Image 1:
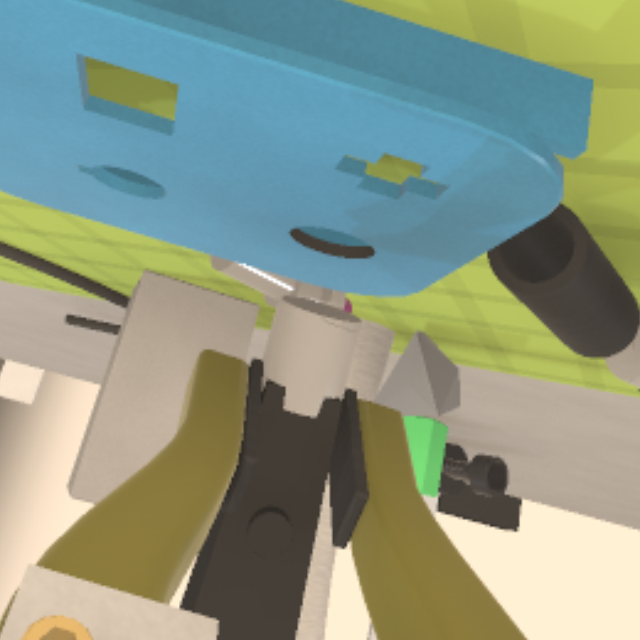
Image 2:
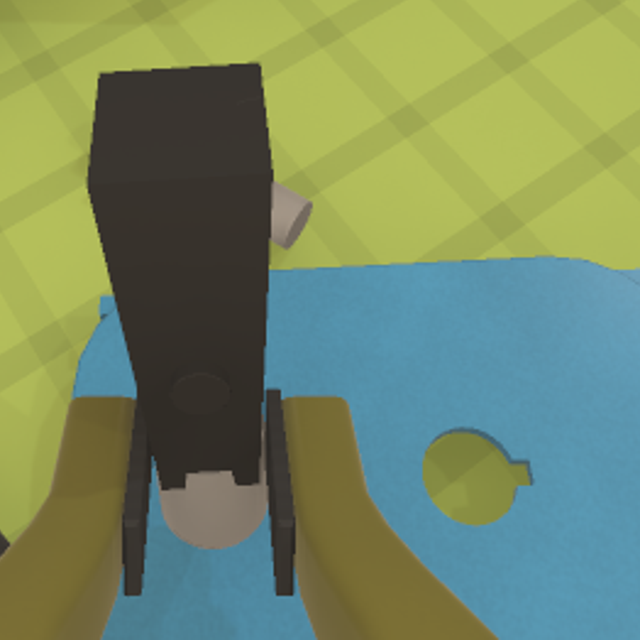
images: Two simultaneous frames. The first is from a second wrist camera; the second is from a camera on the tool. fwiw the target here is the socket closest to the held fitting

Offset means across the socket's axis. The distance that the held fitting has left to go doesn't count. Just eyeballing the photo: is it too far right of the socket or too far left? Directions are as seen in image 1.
It's too far right.
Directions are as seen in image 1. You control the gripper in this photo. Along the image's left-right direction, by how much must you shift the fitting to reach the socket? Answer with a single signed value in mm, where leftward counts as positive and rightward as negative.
+0.7 mm
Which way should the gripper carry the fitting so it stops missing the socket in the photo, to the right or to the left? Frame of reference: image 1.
It should carry it to the left.
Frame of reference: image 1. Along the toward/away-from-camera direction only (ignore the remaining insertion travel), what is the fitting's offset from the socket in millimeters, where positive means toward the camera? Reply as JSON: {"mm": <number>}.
{"mm": 4.8}
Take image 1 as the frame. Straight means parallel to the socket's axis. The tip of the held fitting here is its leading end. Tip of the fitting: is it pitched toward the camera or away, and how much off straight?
Toward, 20°
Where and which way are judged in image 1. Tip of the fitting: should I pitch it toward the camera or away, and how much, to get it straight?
Away, 20°
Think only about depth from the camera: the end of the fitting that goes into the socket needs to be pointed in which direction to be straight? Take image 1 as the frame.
Away from the camera
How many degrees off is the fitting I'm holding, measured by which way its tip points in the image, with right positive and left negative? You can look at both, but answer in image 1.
2°
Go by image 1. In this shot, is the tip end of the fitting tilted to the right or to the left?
It's tilted to the right.
